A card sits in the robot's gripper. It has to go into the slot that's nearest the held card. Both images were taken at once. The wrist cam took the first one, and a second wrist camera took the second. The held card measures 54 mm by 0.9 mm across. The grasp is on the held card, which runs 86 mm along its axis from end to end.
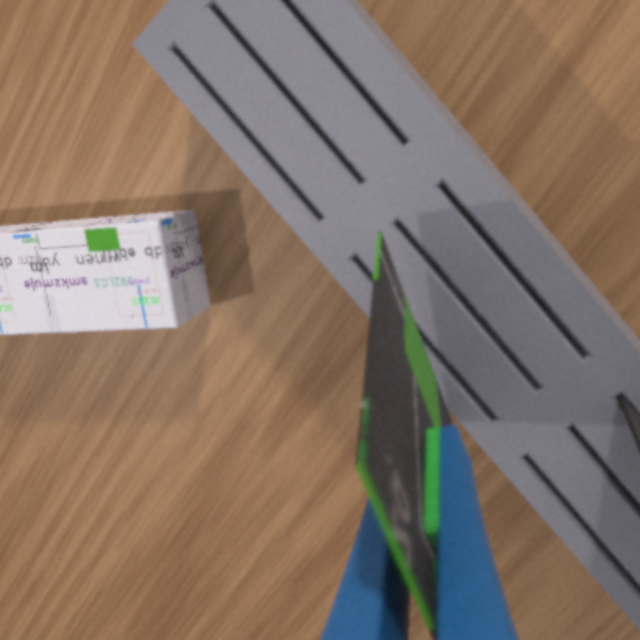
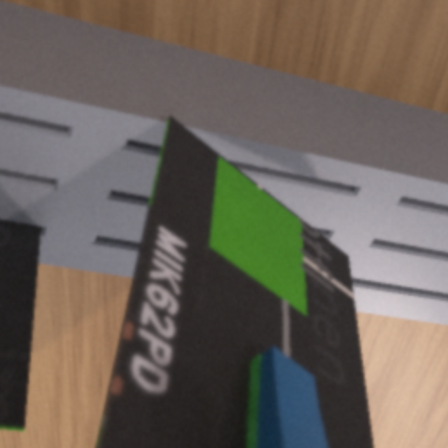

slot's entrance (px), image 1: [424, 340]
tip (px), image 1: [417, 332]
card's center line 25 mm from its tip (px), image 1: [420, 384]
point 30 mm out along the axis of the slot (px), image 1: [408, 387]
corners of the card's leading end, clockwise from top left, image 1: [379, 237], [383, 236], [450, 416], [446, 417]
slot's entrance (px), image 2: [247, 168]
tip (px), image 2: [264, 190]
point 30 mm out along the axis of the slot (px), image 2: [273, 264]
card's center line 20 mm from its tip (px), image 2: [263, 251]
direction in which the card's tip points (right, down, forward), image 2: [0.08, -0.62, 0.78]
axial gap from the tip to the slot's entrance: 5 mm
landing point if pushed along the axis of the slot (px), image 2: [260, 177]
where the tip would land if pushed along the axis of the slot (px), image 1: [419, 326]
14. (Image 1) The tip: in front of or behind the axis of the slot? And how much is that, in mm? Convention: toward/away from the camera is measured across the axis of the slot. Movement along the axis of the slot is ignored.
3 mm in front
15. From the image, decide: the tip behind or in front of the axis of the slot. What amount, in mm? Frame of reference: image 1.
3 mm in front
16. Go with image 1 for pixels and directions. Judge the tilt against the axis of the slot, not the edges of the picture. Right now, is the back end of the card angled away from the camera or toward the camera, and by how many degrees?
Away from the camera, 5 degrees
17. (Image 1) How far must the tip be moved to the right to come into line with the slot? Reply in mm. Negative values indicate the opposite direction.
2
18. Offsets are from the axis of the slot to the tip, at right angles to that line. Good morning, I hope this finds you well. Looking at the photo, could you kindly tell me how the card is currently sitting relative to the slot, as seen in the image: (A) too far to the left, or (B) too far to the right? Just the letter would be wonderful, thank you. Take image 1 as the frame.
A
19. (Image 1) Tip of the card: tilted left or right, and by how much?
Left by 10°
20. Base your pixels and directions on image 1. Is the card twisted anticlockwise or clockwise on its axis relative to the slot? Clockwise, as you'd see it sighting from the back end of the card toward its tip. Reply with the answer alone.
clockwise
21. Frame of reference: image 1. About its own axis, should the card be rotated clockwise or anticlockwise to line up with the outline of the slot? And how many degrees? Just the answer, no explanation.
22° anticlockwise
